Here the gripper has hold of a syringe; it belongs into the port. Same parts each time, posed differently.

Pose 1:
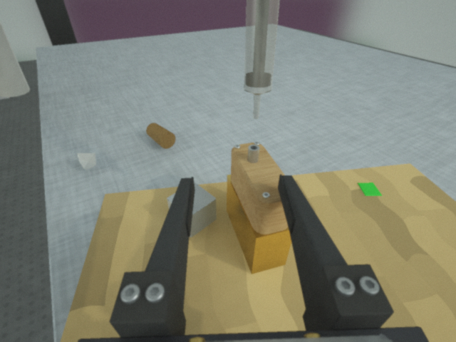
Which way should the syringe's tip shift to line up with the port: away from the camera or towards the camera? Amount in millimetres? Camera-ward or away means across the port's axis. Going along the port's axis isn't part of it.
2 mm towards
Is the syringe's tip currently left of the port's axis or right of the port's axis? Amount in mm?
0 mm
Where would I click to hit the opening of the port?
x=253, y=147

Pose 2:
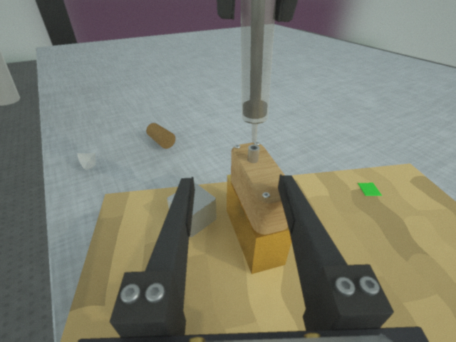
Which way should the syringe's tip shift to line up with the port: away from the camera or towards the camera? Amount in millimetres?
1 mm towards
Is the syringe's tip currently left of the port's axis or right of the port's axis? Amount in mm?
0 mm
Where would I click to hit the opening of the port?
x=253, y=147
